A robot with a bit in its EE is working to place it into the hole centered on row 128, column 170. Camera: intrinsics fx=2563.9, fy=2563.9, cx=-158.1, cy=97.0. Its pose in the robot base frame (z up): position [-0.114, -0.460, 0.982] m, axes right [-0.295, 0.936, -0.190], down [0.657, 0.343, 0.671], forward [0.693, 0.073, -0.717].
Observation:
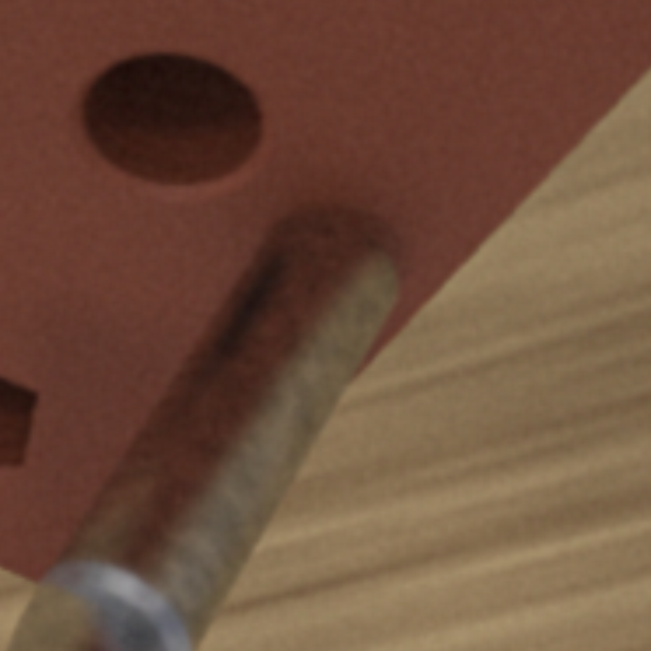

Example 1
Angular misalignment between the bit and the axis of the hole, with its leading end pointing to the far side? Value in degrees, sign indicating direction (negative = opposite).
5
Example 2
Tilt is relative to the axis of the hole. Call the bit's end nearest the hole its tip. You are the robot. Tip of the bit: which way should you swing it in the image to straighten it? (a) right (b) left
b
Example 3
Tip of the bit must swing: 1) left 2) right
1
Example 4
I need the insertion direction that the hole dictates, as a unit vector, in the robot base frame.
[0.00, 0.00, -1.00]
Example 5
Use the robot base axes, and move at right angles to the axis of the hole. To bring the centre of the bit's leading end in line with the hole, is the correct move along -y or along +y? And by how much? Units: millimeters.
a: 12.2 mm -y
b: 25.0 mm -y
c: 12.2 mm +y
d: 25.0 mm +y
a
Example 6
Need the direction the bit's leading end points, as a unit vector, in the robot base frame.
[-0.03, 0.32, -0.95]
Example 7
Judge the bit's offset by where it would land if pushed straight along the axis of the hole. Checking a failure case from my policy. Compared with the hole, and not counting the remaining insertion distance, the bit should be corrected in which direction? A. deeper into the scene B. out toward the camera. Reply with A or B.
B
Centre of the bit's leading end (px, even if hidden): (333, 262)
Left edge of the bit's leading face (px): (280, 244)
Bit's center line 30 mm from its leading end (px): (121, 612)
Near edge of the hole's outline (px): (175, 61)
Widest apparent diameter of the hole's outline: 183 px
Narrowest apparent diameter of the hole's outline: 131 px
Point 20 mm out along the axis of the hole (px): (132, 391)
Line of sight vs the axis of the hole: 43°
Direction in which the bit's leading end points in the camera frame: [0.49, -0.54, 0.68]
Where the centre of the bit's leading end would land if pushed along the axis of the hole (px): (335, 247)
